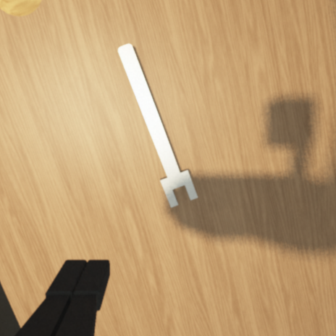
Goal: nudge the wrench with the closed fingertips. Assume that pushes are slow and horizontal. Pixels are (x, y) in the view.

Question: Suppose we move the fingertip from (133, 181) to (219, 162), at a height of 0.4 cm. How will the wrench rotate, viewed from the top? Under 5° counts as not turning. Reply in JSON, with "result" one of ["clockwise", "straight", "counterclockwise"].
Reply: {"result": "counterclockwise"}
